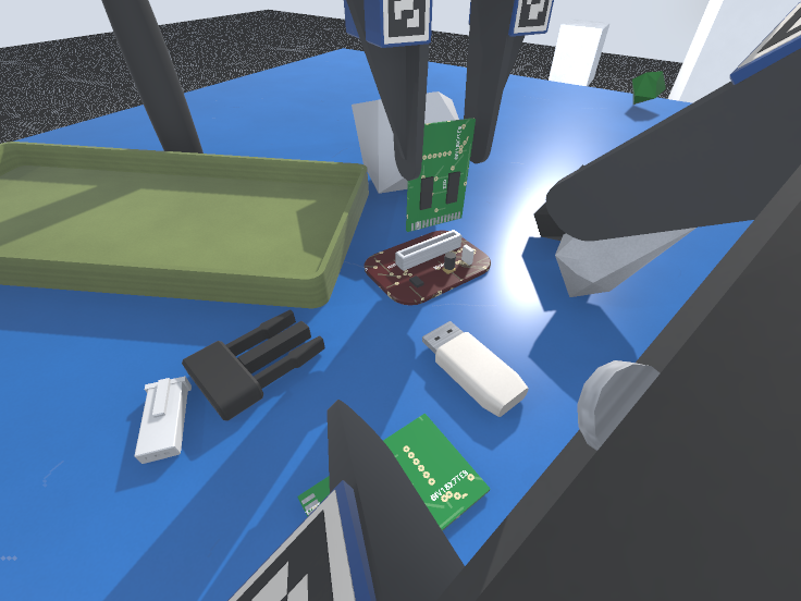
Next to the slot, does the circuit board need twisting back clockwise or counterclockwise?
counterclockwise
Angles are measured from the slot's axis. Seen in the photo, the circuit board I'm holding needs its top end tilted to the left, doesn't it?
Yes
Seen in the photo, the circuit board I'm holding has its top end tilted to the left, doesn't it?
No
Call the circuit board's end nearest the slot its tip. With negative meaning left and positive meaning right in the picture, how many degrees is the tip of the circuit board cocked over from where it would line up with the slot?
-1.6°
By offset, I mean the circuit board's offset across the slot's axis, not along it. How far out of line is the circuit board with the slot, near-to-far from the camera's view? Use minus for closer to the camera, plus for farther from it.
+3 mm
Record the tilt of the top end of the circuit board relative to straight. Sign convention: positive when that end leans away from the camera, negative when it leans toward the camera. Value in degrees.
2.8°
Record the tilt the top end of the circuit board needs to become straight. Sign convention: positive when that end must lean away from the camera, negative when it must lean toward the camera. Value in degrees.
-2.8°
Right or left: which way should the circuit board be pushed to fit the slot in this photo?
It should be pushed to the left.
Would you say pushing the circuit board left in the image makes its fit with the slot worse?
No
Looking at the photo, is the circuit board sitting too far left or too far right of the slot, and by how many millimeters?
Too far right, 2 mm
